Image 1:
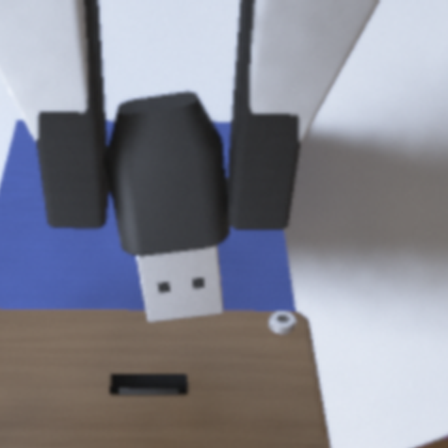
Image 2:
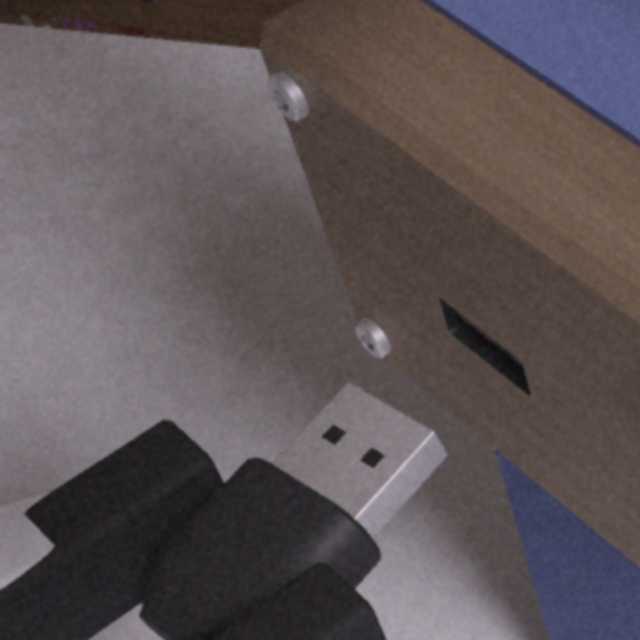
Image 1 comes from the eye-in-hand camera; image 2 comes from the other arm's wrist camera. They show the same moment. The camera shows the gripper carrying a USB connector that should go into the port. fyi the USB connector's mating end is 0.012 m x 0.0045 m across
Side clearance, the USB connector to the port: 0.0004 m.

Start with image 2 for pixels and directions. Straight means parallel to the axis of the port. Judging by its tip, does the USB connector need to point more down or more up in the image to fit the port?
down

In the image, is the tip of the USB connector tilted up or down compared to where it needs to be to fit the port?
up

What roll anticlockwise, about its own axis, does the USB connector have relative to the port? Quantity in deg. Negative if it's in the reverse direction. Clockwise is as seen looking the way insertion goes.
0

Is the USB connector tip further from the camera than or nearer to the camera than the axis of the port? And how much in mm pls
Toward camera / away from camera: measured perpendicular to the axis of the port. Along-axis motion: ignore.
further, 10 mm
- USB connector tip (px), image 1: [185, 311]
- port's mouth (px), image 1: [148, 384]
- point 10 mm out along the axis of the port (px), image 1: [147, 335]
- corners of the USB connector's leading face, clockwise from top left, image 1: [149, 308], [222, 299], [223, 314], [148, 322]
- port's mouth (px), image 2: [484, 346]
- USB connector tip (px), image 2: [399, 417]
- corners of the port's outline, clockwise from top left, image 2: [437, 295], [522, 361], [531, 398], [449, 332]
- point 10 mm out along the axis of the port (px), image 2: [402, 404]
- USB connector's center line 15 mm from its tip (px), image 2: [297, 527]
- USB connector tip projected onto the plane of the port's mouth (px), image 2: [463, 372]
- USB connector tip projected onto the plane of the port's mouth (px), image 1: [184, 350]
